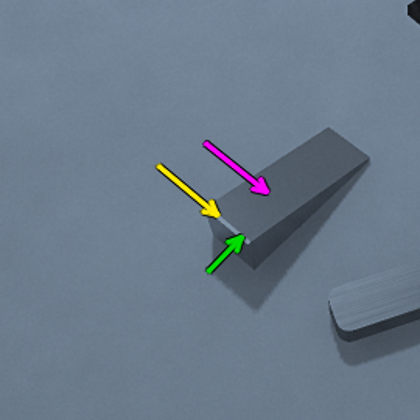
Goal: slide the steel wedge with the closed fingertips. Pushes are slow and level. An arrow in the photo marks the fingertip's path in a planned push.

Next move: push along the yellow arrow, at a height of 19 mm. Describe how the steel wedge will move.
It slides, and turns counterclockwise by about 10° (seen from above).
